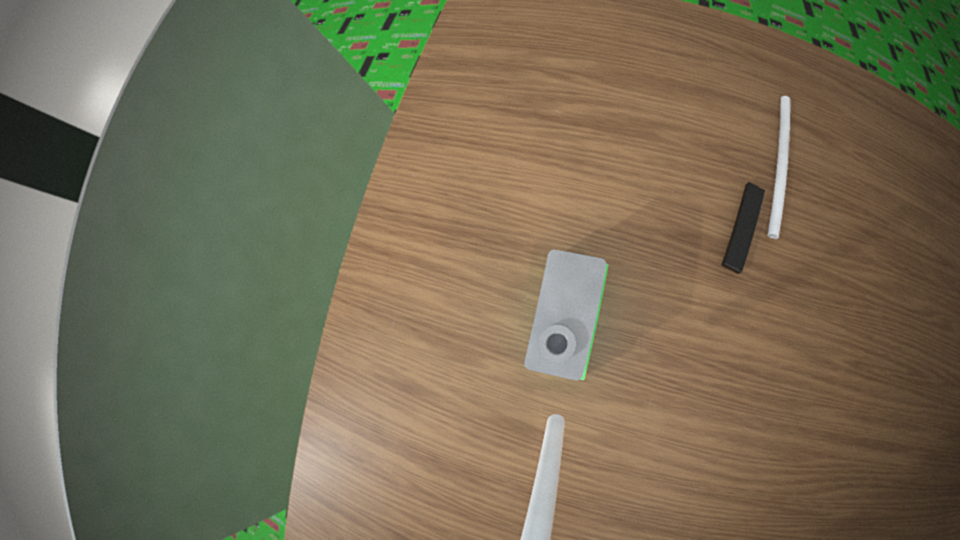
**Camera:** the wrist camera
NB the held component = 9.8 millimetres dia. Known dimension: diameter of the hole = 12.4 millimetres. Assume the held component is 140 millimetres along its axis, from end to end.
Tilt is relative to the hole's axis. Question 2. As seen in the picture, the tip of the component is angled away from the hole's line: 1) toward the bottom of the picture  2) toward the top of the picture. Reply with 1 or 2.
2

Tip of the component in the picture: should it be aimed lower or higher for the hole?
lower

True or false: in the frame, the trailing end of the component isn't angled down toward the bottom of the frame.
False

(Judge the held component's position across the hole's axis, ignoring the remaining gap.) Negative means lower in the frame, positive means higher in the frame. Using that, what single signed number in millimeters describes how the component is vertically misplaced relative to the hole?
-44.0 mm
